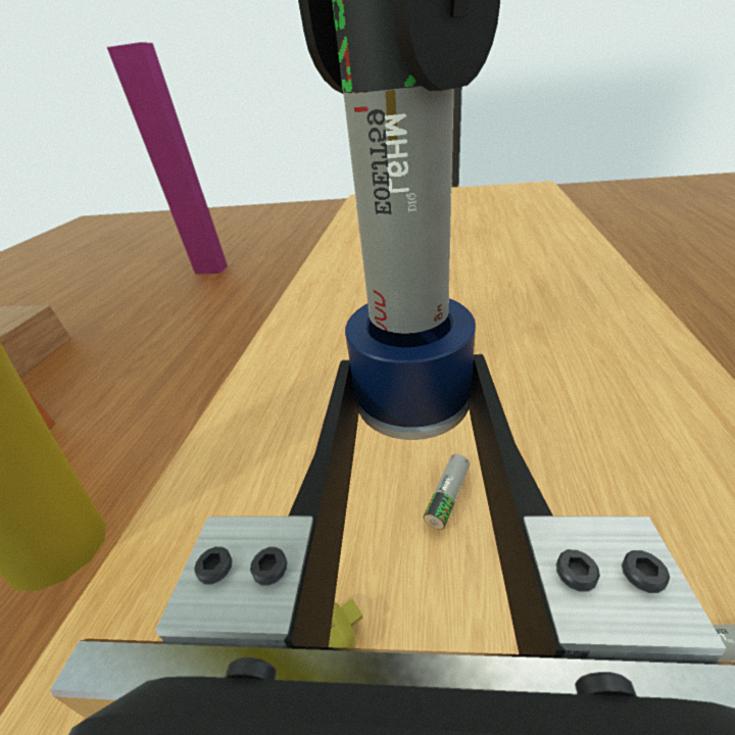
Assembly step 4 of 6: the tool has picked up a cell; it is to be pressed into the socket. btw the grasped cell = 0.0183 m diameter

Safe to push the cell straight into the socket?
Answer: Yes. It's lined up and straight, so guide it straight in.
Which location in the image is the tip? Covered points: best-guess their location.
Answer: x=408, y=312
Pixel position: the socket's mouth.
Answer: x=408, y=322
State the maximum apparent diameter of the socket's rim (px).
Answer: 83 px
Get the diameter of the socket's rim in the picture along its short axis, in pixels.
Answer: 43 px
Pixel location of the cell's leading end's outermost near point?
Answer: x=409, y=334
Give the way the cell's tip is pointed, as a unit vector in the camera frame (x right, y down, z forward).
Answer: [0.10, 0.79, 0.60]
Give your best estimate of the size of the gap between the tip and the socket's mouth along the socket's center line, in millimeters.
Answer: 3 mm
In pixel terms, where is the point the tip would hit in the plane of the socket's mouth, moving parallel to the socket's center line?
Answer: x=408, y=322
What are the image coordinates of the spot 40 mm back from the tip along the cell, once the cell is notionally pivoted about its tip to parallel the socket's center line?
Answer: x=398, y=108
